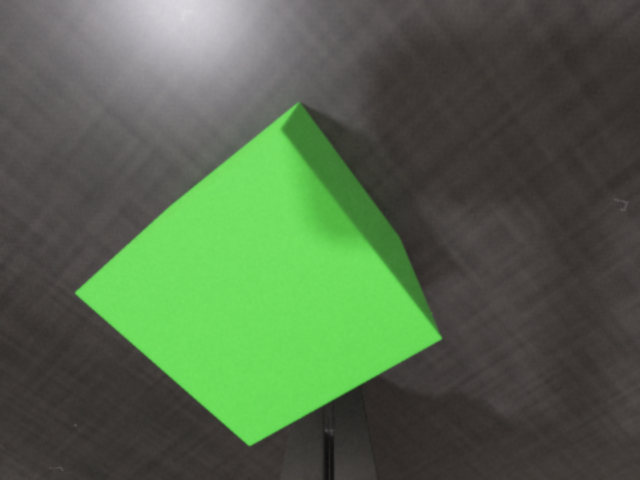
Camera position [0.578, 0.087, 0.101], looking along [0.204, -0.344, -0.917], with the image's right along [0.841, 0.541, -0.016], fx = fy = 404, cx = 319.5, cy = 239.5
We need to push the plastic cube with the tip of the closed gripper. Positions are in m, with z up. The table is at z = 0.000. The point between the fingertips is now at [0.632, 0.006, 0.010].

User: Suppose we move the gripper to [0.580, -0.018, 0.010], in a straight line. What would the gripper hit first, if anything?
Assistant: Nothing

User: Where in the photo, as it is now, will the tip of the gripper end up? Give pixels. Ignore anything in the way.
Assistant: [139, 395]

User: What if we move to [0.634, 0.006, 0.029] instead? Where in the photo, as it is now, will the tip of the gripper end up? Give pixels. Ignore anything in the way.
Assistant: [335, 476]

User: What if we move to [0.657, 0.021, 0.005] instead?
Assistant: [423, 407]
